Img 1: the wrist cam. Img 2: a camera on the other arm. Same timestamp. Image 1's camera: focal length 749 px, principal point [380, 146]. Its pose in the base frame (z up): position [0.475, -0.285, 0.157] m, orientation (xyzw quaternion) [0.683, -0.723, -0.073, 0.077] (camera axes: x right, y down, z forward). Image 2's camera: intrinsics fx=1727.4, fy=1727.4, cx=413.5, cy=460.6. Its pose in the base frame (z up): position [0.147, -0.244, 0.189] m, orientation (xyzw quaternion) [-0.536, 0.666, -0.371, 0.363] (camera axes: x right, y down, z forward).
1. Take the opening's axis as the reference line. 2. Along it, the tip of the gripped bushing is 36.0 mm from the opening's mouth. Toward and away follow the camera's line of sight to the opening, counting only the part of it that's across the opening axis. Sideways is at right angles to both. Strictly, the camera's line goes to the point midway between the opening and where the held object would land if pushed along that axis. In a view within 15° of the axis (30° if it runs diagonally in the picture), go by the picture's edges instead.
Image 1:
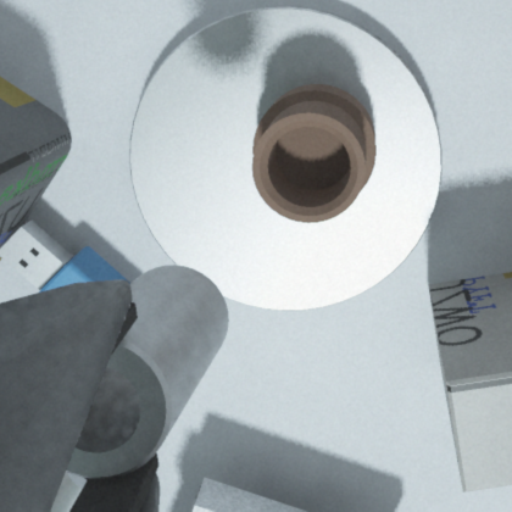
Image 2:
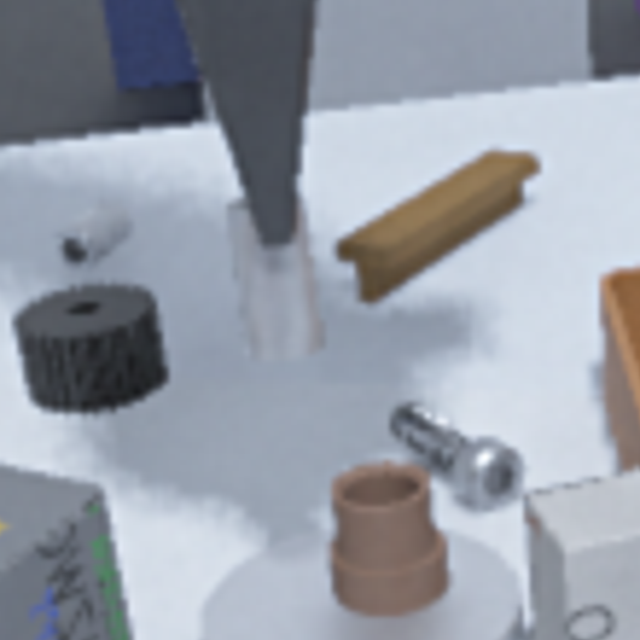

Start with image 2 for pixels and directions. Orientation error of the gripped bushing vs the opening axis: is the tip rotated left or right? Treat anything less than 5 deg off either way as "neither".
neither

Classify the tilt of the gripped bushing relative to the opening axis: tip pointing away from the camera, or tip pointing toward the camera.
toward

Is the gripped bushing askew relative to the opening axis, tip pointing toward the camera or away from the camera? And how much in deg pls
toward, 7 deg

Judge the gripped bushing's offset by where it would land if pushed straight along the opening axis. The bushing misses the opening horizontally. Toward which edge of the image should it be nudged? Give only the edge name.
right

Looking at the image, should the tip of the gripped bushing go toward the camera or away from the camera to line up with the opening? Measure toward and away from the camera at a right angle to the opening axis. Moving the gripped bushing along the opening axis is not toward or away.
away
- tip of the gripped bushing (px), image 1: [174, 318]
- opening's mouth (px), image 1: [308, 169]
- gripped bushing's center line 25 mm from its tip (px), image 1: [103, 399]
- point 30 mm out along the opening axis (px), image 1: [290, 222]
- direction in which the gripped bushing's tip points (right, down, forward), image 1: [0.00, -0.09, 1.00]
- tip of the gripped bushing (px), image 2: [285, 349]
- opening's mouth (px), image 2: [380, 484]
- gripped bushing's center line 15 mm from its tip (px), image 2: [273, 268]
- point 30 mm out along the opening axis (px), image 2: [365, 344]
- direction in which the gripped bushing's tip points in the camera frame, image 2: [0.11, 0.93, 0.35]
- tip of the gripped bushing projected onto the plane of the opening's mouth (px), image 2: [308, 522]
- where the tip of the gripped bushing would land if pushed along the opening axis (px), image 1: [226, 230]

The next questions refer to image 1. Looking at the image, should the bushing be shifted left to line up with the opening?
No

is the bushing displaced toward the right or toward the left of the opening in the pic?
toward the left
